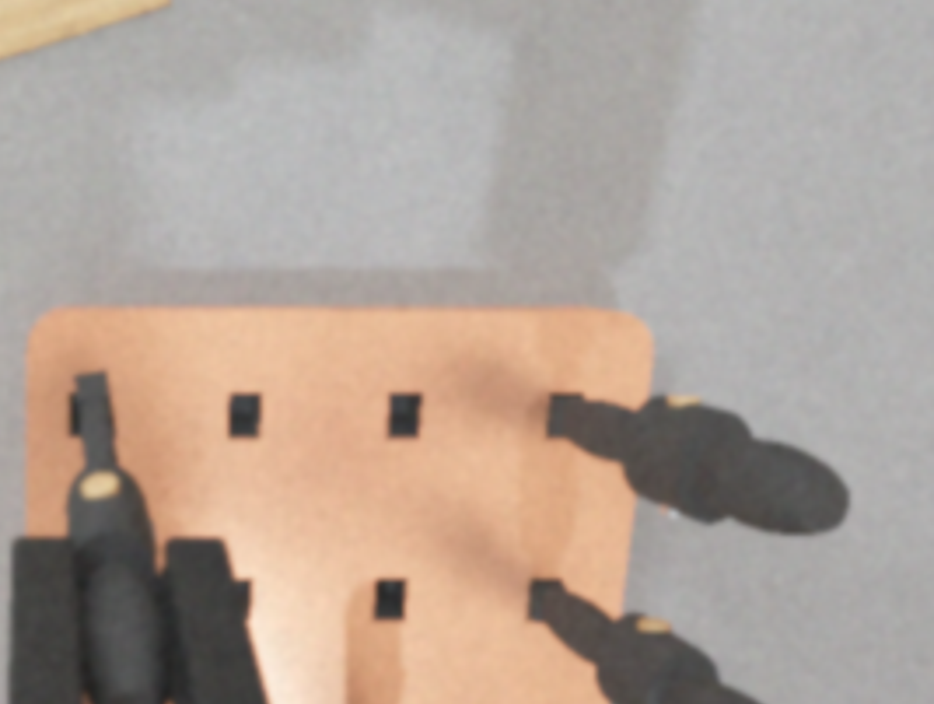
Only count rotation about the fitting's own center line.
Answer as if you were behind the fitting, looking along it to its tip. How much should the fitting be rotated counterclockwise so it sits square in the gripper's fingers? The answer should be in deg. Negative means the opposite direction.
-11
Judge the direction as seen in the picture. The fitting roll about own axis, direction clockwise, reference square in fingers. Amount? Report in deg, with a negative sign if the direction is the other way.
-11
